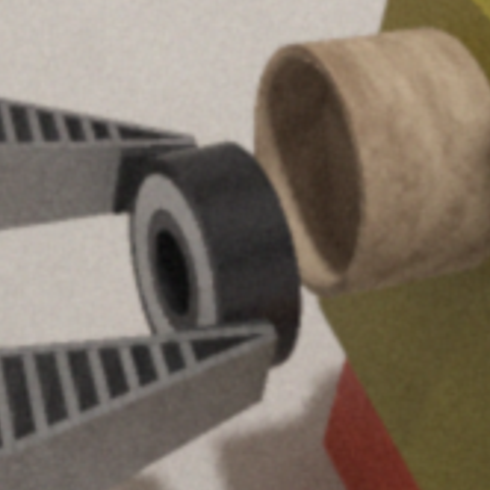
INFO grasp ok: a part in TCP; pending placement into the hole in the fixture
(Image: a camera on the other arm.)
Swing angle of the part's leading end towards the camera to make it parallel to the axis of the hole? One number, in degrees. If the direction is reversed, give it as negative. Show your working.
If it were straight, the part would be seen about 68° from end-on
It's seen about 66° from end-on
Its rear end leans 68 - 66 = 2° closer to the camera, so its leading end points farther from the camera
=> 2

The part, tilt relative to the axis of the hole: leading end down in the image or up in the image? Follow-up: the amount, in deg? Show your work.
Leading end at (245, 252)
10 mm back along its center line: (197, 265)
If it were straight, that would be at (195, 261)
The difference has a component of 3.9 px down in the image
At about 5.79 px/mm, that's 3.9 / 5.79 = 0.7 mm
Its rear end leans asin(0.7 / 10) = 4° that way, so its leading end points up in the image
=> 4° up

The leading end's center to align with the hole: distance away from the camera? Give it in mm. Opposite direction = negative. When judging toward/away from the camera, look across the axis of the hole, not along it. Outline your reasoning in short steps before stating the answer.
Leading end at (245, 252), hole at (304, 168)
Gap along the axis ≈ 12.5 mm
Pushed straight in, it lands at (305, 240)
Its miss has a component of 11.0 px farther from the camera
Scale that way ≈ 2.23 px/mm
Offset = 11.0 / 2.23 = 4.9 mm
=> -4.9

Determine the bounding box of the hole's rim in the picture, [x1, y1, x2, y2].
[258, 58, 357, 281]

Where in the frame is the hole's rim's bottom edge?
(324, 282)

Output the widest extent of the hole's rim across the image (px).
226

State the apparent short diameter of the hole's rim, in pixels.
93

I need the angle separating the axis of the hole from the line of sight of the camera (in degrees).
65

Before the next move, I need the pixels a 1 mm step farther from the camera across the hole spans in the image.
2.3

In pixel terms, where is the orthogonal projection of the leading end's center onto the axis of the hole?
(244, 178)
